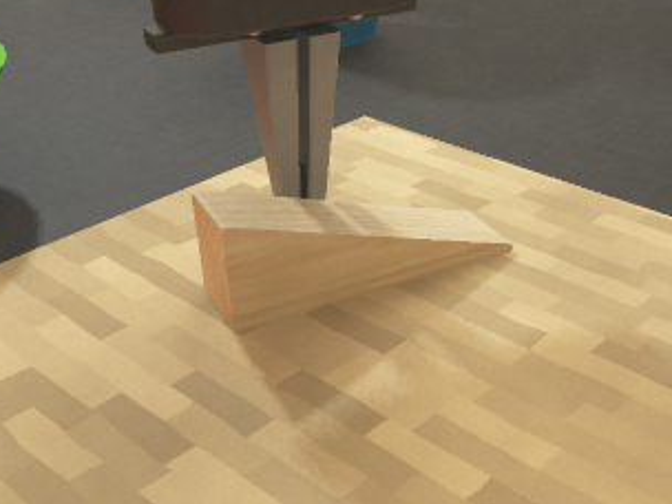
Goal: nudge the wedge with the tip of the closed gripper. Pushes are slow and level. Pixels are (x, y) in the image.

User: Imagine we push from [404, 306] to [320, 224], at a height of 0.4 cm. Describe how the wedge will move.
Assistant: It slides, and turns counterclockwise by about 55° (seen from above).
